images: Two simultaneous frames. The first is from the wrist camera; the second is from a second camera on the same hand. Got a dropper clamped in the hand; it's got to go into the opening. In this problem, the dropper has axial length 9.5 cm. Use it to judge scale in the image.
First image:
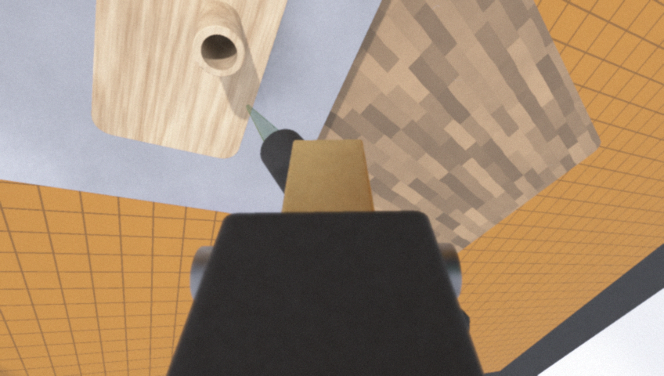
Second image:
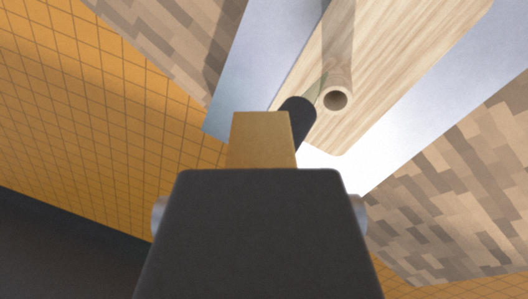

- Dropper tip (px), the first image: (247, 106)
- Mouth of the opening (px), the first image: (219, 52)
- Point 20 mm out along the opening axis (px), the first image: (218, 76)
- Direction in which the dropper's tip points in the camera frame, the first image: [-0.47, -0.54, 0.70]
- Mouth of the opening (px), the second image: (335, 100)
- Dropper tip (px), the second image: (327, 73)
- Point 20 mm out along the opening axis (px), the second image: (334, 124)
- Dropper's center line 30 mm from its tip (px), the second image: (301, 108)
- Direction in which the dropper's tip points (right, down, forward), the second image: [0.45, -0.61, 0.65]
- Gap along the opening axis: 7 mm
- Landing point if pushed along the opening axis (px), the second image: (327, 66)
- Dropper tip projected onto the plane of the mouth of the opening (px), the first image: (247, 98)

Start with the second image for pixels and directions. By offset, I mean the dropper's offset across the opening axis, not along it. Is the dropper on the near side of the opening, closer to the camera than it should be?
Yes

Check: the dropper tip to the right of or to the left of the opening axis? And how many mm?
Left, 4 mm

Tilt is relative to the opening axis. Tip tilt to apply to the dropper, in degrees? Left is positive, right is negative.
+15°

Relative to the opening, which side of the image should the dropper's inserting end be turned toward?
Left
